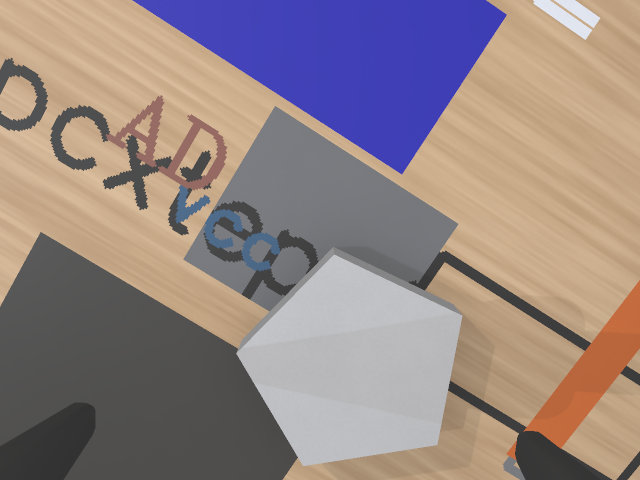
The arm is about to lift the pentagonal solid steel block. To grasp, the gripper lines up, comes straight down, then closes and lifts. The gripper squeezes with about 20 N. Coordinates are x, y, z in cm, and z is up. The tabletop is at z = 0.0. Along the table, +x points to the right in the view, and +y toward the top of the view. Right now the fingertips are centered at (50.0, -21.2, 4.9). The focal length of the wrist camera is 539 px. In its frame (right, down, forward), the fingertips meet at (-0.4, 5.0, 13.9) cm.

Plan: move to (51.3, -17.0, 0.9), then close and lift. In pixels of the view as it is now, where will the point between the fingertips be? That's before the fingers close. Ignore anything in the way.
(351, 245)

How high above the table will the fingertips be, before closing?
0.9 cm

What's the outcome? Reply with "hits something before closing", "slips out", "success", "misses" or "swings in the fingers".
slips out

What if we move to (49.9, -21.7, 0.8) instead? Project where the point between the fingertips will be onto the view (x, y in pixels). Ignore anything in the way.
(308, 381)

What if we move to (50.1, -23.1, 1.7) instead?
(314, 434)
